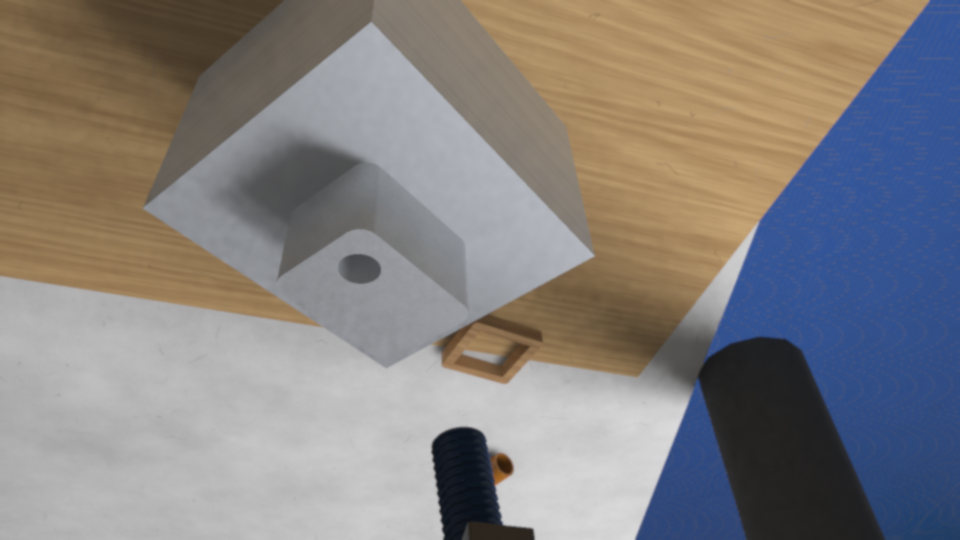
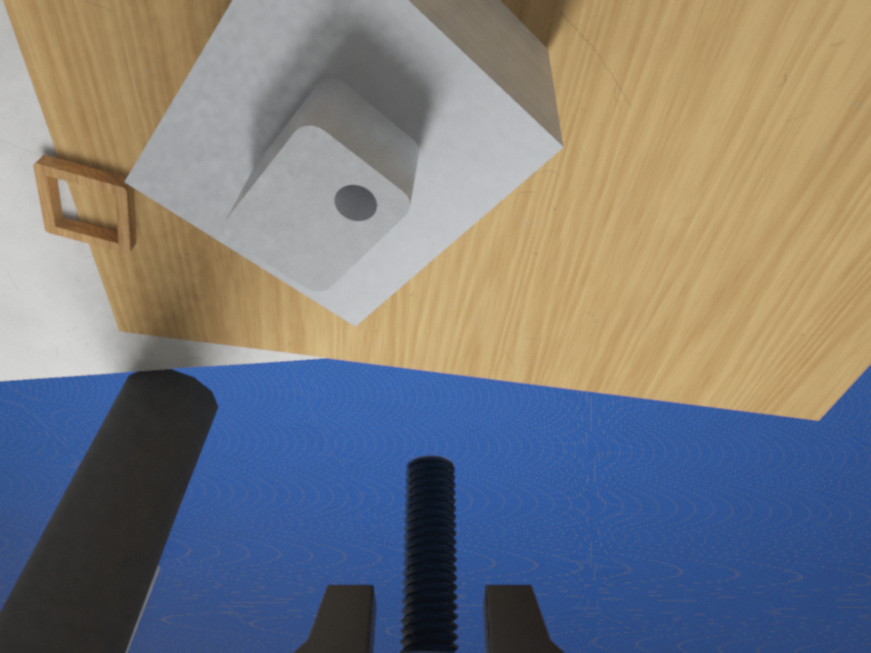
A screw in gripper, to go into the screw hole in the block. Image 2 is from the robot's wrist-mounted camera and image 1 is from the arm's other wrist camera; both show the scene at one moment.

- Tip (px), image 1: [458, 442]
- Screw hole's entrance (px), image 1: [359, 269]
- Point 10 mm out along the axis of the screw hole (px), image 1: [356, 298]
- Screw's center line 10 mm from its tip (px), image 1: [467, 493]
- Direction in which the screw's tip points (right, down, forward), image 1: [-0.17, -0.67, 0.72]
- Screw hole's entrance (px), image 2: [355, 203]
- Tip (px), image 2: [430, 465]
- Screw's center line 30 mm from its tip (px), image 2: [429, 628]
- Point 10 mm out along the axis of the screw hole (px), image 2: [349, 226]
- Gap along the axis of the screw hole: 61.9 mm
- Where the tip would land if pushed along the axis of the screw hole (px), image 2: [447, 268]
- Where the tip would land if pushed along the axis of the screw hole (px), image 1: [452, 209]
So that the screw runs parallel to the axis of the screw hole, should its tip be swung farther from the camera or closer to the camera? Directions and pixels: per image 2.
Farther
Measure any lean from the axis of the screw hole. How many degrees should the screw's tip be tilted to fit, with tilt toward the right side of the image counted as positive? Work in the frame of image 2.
5°
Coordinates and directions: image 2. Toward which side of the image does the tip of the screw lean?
Left
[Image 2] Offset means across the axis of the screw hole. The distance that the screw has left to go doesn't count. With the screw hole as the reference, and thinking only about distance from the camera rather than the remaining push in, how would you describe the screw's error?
Further from the camera than the target
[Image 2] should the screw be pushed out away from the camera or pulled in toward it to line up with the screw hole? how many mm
pulled in toward the camera, 15.4 mm
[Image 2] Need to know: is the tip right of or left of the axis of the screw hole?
Right
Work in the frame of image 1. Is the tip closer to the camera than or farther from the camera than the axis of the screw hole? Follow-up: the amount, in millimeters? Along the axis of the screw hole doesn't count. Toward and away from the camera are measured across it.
Closer, 21.4 mm
